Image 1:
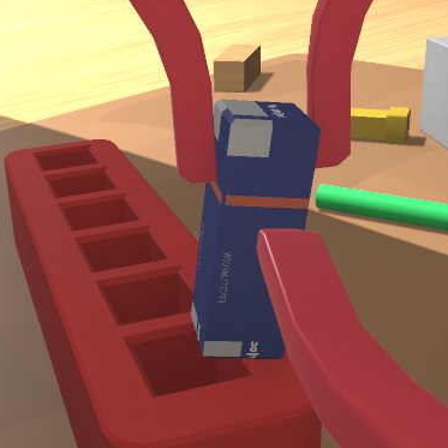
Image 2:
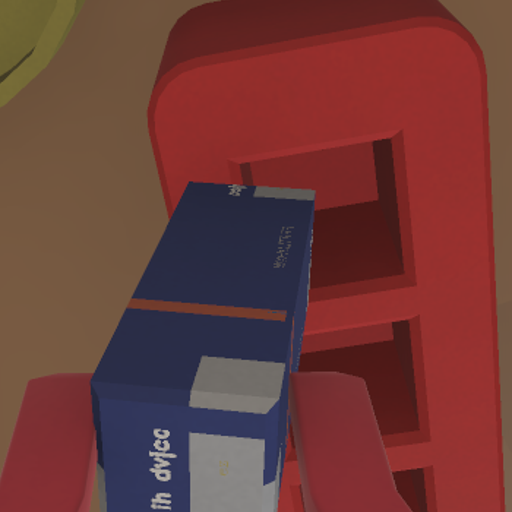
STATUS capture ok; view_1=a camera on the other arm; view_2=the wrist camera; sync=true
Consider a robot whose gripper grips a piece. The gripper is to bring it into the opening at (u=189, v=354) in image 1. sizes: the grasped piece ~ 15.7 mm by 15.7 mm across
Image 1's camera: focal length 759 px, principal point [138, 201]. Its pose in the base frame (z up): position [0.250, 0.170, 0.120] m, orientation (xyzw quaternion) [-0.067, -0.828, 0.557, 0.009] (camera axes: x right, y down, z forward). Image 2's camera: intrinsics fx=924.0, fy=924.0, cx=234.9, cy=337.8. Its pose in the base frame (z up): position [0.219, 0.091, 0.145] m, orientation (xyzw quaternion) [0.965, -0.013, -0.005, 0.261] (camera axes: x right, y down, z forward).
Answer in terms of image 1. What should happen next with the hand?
Tilt the piece's rear end 8° left, pivoting on its tip. Twist it 11° counterclockwise, as seen from its rear end. Shift the piece 9 mm left and 3 mm closer to the camera. Then push it straight in.
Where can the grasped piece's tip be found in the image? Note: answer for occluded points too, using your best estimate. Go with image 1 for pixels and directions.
[234, 339]
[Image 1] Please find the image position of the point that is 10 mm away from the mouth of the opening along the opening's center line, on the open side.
[187, 310]
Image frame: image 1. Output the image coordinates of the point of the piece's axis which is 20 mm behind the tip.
[247, 249]
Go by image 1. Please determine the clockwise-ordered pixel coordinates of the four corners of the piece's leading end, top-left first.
[195, 321], [260, 322], [276, 359], [206, 357]
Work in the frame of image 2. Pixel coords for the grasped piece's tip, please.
[251, 240]
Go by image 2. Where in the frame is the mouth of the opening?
[325, 224]
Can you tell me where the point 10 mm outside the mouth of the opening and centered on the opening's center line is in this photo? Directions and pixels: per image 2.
[332, 258]
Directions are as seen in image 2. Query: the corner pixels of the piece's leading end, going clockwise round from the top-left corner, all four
[197, 186], [307, 193], [301, 292], [198, 283]
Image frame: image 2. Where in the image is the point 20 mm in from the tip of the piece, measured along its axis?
[228, 316]
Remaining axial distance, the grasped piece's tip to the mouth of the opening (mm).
1 mm
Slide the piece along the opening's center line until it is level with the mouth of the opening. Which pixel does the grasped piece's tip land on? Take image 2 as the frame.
[251, 236]
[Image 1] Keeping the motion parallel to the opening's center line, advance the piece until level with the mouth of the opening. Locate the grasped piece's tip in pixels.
[234, 344]
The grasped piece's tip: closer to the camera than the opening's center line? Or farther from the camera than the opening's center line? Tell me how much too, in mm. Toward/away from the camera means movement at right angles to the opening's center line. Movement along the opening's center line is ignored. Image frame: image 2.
0 mm
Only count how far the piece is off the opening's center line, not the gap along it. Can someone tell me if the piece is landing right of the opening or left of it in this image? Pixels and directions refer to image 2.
It's landing left of it.
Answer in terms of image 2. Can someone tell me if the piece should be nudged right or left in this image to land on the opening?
It should be nudged right.
